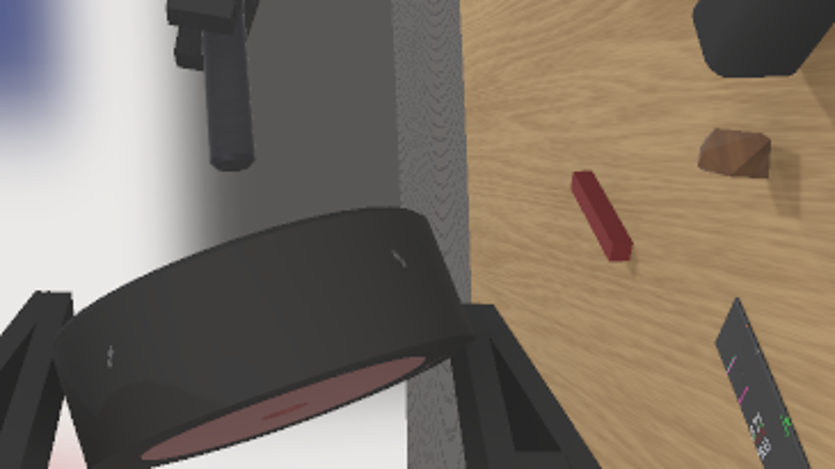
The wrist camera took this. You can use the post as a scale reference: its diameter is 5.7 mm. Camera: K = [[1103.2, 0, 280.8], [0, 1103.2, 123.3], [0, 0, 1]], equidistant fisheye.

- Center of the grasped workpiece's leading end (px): (240, 288)
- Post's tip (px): (233, 165)
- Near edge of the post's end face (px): (232, 159)
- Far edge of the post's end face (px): (233, 171)
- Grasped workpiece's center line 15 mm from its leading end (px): (281, 404)
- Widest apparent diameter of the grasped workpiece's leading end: 397 px
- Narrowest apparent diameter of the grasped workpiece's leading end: 87 px
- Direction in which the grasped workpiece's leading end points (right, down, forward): [-0.33, -0.88, 0.34]
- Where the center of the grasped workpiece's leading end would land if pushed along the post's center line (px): (232, 173)
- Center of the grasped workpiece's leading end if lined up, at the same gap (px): (241, 283)
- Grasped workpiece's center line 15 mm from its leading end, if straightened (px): (250, 411)
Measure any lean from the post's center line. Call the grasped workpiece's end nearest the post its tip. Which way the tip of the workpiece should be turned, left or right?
It should be turned to the right.
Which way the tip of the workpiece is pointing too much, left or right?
It points too much to the left.
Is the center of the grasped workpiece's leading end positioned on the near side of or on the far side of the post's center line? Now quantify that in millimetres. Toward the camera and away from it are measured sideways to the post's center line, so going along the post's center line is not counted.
Far side, 3 mm
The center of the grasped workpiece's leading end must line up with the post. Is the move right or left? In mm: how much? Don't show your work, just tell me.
0 mm
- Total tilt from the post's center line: 14.7 degrees
